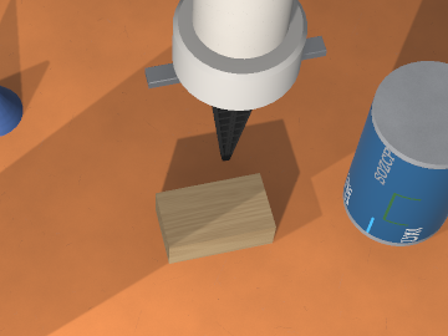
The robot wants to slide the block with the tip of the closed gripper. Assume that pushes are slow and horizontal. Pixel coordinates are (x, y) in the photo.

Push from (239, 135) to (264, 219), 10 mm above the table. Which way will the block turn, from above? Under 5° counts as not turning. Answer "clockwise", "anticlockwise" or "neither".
clockwise
